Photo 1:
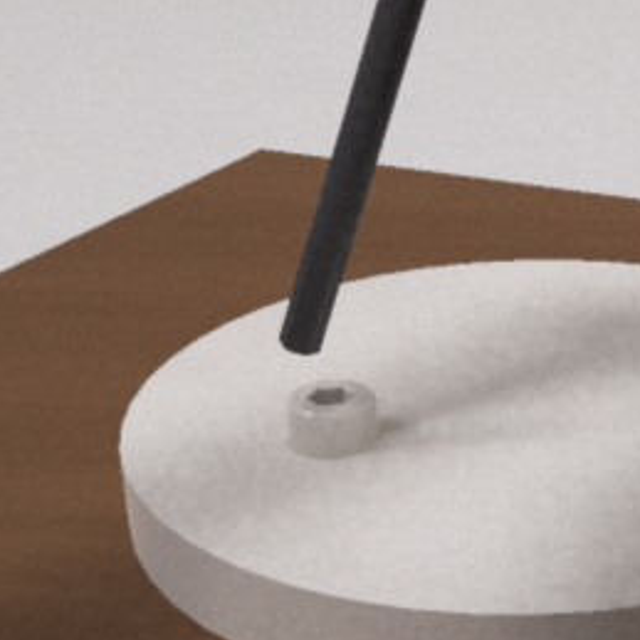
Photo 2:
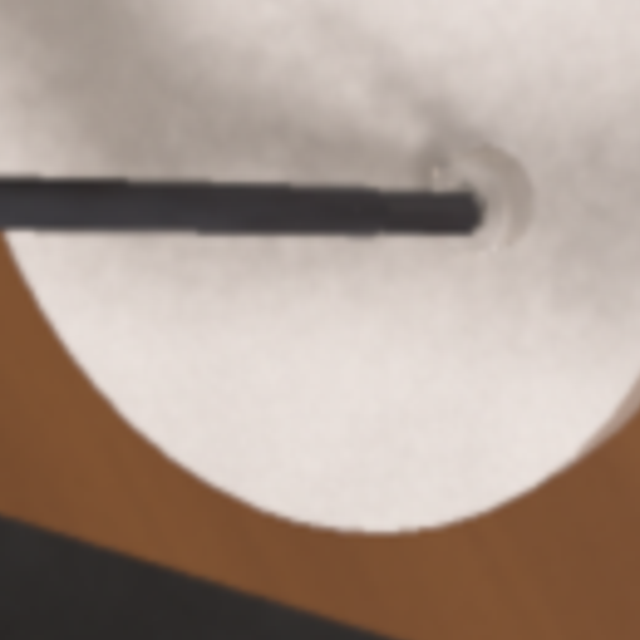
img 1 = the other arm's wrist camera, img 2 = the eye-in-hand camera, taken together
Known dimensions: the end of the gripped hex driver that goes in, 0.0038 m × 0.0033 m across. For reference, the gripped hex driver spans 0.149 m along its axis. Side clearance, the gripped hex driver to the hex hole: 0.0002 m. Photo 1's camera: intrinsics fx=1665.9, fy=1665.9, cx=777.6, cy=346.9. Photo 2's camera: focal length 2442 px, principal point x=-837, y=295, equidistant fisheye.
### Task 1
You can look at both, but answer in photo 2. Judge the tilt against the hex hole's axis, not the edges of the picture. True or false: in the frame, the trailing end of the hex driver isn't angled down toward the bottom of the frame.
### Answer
True

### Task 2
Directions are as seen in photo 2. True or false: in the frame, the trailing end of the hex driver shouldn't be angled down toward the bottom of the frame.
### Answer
False

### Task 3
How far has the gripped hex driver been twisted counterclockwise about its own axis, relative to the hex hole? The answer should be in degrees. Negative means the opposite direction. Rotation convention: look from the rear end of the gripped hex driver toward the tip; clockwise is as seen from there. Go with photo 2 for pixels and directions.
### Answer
-13

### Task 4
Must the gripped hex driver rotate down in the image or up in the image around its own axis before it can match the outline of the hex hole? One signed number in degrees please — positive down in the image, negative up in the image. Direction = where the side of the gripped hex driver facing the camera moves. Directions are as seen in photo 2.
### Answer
-13

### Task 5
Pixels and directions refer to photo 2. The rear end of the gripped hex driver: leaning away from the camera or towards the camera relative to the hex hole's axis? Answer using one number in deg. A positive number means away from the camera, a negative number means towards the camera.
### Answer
9

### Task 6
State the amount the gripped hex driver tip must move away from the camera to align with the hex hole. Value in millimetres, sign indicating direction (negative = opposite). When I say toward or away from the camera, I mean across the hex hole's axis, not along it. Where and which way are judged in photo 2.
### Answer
4.2

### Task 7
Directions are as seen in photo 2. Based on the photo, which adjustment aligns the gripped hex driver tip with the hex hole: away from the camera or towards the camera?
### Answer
away
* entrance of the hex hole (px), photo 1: x=330, y=395
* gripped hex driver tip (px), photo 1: x=298, y=348
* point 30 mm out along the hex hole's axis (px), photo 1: x=308, y=70
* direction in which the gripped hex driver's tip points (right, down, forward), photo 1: [-0.35, 0.89, 0.28]
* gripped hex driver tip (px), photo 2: x=466, y=214
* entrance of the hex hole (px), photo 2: x=464, y=208
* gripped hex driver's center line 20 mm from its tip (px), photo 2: x=269, y=209
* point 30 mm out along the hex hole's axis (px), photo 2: x=245, y=296
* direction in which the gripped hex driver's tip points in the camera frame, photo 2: [0.97, 0.00, 0.24]
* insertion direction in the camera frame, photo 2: [0.87, -0.23, 0.44]
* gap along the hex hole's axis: 6.3 mm
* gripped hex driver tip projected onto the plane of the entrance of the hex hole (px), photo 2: x=506, y=197
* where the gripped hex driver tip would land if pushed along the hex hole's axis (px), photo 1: x=303, y=413

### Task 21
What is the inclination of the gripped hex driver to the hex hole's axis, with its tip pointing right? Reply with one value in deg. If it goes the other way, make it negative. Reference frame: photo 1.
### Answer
-19

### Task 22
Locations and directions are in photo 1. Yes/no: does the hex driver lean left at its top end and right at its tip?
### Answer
no

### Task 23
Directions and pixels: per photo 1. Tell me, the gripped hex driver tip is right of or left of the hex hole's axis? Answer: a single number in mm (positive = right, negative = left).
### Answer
-2.5
